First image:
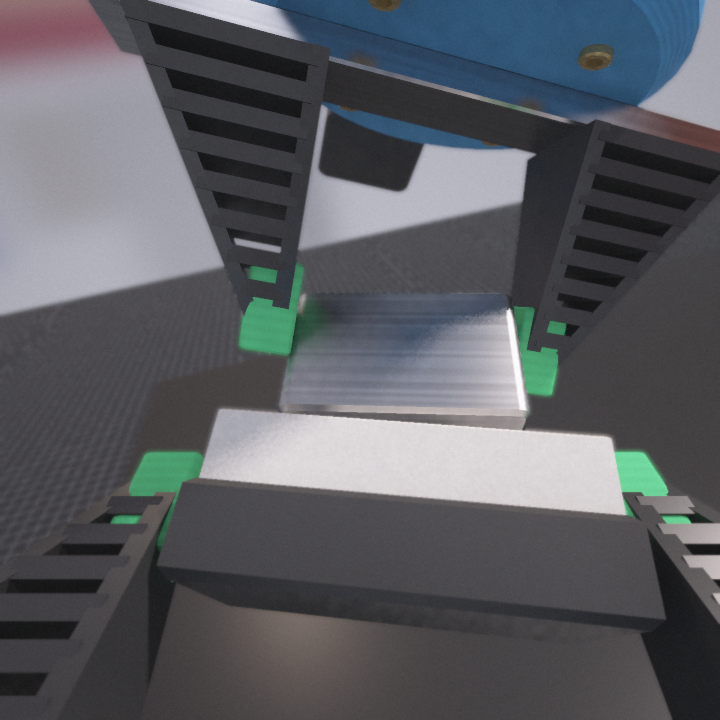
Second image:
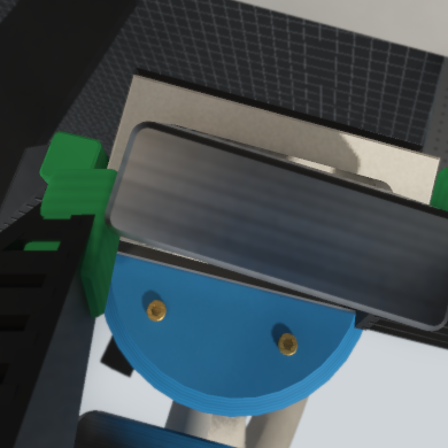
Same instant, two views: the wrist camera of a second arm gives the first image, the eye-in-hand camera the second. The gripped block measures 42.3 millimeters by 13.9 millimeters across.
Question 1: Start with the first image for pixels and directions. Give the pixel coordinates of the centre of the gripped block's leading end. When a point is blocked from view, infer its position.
[401, 430]

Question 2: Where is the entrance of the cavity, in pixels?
[404, 457]

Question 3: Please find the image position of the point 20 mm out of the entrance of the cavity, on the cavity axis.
[410, 358]

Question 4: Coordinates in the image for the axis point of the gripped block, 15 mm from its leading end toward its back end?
[402, 361]

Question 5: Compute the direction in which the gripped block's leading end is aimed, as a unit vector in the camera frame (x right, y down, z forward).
[-0.07, 0.81, -0.58]

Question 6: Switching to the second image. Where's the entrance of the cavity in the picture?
[268, 194]

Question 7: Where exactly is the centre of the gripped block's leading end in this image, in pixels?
[266, 197]

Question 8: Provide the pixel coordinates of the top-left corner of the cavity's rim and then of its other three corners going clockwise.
[159, 120], [396, 184], [376, 268], [136, 204]

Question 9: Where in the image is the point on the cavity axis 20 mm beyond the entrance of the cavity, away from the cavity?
[284, 220]

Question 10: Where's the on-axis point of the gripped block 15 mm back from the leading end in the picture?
[276, 210]

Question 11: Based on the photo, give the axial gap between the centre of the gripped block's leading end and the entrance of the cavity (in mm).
5

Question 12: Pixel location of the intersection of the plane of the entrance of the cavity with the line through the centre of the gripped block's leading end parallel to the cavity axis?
[263, 192]

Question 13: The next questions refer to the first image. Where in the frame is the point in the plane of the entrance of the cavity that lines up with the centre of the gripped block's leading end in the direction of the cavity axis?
[399, 457]

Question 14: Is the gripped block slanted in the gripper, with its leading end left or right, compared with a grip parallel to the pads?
Left

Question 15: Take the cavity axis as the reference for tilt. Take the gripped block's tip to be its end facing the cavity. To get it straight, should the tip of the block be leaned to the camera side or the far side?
Lean it 3° to the far side.

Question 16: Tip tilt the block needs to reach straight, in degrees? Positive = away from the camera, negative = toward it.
+3°

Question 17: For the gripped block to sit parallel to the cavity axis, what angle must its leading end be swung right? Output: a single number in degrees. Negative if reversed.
-2

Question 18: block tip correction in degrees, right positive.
-2

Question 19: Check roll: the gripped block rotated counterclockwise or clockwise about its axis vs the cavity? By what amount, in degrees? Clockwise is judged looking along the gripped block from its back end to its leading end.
2 deg clockwise

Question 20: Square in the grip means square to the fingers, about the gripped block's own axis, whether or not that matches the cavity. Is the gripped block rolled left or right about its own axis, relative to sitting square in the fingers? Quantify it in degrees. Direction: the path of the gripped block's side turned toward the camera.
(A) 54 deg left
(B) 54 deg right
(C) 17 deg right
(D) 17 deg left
D

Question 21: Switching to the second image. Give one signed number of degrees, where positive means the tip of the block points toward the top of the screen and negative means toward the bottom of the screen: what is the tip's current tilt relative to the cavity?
-4

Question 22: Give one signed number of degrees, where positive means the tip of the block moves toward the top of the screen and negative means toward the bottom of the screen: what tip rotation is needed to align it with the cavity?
4

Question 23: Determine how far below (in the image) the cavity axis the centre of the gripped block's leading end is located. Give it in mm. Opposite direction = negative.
0
